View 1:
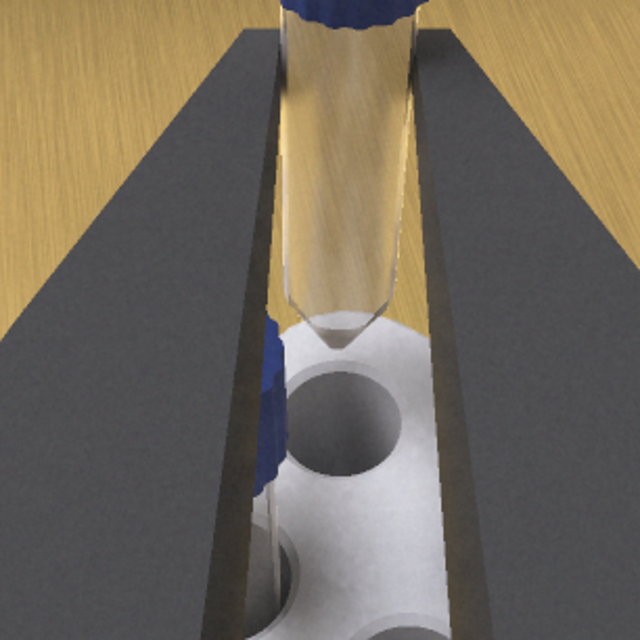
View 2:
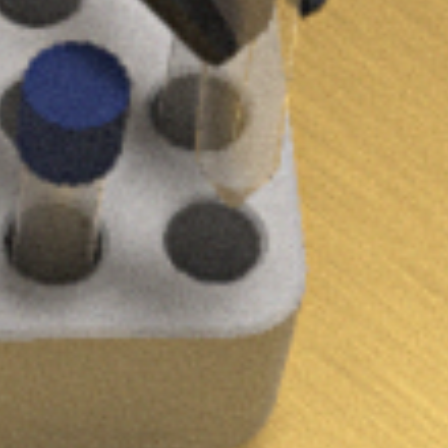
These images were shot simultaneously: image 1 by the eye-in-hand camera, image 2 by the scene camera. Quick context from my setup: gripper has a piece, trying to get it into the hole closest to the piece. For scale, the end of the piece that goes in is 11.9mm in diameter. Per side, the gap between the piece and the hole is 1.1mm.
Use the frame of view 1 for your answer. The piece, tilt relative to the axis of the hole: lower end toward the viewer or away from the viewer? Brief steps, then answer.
If it were straight, the piece would be seen about 37° from end-on
It's seen about 33° from end-on
Its tail end leans 37 - 33 = 4° toward the viewer, so its lower end points away from the viewer
So: away
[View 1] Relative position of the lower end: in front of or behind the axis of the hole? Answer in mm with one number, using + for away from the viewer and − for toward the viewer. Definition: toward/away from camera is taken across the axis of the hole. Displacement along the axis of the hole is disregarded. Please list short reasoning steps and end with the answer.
View 1: lower end at (337, 338), hole at (340, 417)
View 2: lower end at (233, 199), hole at (213, 238)
Let g be the gap along the axis, d the offset away from view 1's camera, and s the offset to the right in view 1
s ≈ -0.3 mm
In view 1 it looks 8.5 mm out along the axis: 0.56 g + 0.83 d = 8.5
In view 2 it looks 6.0 mm out along the axis: 0.56 g - 0.56 d - 0.61 s = 6.0
Solving: g = 12.3 mm, d = 1.9 mm
So: +1.9
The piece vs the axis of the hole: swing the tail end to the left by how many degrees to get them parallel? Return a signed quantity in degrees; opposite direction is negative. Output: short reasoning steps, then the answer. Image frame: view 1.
Lower end at (337, 338)
30 mm back along its center line: (343, 163)
If it were straight, that would be at (335, 148)
The difference has a component of 7.8 px to the right
At about 10.38 px/mm, that's 7.8 / 10.38 = 0.8 mm
Its tail end leans asin(0.8 / 30) = 2° that way, so its lower end points to the left
So: +2
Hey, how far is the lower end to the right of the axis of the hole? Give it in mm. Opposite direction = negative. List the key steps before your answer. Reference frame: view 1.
Lower end at (337, 338), hole at (340, 417)
Gap along the axis ≈ 12.4 mm
Pushed straight in, it lands at (337, 403)
Its miss has a component of 2.7 px to the left
Scale that way ≈ 8.65 px/mm
Offset = 2.7 / 8.65 = 0.3 mm
So: -0.3
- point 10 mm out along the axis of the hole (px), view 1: (340, 365)
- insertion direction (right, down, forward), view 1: [0.00, 0.74, 0.67]
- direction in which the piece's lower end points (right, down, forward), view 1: [-0.03, 0.69, 0.72]
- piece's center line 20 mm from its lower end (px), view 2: (242, 113)
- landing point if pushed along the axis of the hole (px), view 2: (222, 246)
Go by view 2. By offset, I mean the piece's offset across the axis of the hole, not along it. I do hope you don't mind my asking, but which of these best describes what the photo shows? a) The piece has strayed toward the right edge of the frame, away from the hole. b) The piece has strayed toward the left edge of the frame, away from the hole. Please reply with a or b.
a
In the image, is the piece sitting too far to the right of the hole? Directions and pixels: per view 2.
Yes
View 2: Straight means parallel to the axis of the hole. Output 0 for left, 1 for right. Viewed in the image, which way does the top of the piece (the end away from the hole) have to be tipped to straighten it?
1
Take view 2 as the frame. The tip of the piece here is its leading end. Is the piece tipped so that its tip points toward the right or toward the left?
Its tip points toward the right.
